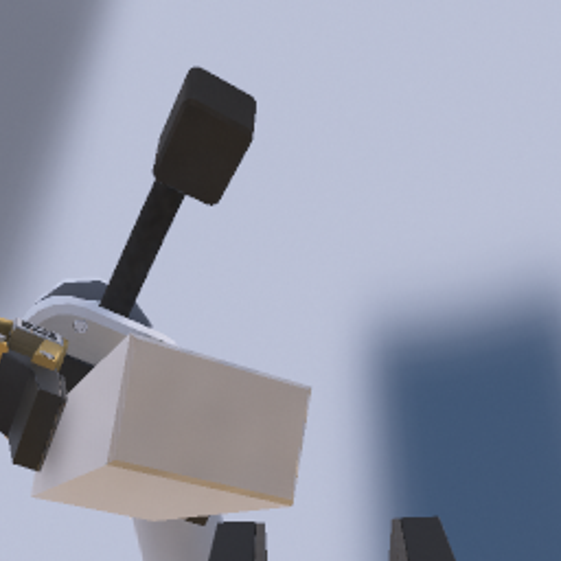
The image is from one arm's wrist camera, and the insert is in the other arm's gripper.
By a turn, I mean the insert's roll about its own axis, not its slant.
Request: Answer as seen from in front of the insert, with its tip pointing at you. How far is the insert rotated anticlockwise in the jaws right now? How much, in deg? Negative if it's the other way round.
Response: 7
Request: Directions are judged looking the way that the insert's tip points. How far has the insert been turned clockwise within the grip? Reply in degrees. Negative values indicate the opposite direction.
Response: 7
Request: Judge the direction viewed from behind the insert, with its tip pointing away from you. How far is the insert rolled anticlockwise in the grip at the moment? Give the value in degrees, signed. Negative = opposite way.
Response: -7
